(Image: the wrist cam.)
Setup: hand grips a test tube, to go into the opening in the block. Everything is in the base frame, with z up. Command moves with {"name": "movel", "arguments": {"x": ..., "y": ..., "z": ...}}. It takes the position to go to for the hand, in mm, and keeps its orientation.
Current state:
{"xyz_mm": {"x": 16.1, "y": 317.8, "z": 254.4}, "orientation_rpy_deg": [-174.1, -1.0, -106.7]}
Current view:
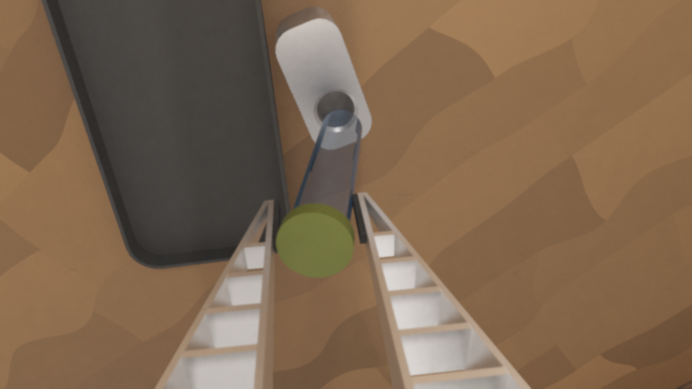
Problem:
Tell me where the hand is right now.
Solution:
{"x": 16.1, "y": 317.8, "z": 254.4}

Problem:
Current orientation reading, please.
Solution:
[-174.1, -1.0, -106.7]
